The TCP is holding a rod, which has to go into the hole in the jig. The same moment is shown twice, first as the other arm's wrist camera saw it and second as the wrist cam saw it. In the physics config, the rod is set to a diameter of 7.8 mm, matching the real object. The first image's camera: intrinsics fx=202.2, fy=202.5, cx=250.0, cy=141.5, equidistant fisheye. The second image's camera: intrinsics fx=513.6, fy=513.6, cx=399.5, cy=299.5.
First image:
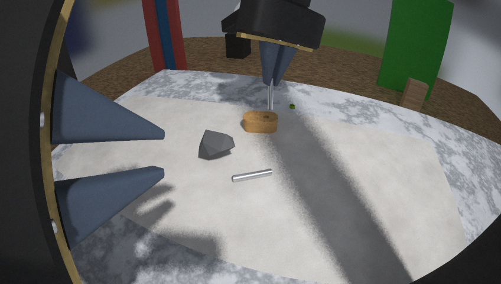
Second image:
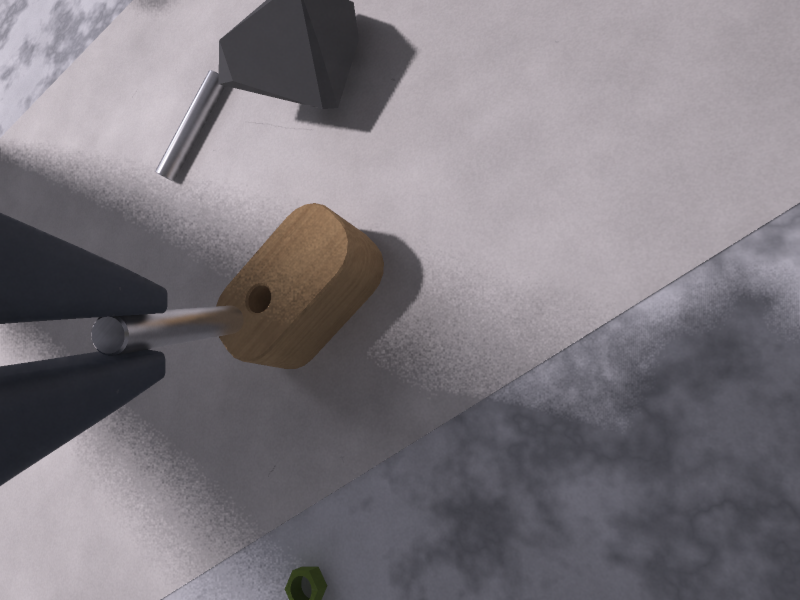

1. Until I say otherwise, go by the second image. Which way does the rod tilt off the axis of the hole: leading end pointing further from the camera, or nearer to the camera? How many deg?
Further, 19.1°
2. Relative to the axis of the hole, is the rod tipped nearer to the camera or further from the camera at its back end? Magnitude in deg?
Nearer, 19.1°
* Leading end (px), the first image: x=270, y=109
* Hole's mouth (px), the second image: x=258, y=298
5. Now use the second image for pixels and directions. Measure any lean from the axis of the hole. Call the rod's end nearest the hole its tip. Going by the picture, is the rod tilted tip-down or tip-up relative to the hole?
tip-up
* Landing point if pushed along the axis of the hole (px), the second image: x=253, y=325
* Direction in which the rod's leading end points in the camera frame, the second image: [0.16, -0.02, 0.99]
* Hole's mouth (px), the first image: x=265, y=116
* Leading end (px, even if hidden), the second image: x=231, y=319
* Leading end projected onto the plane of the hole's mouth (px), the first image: x=270, y=114
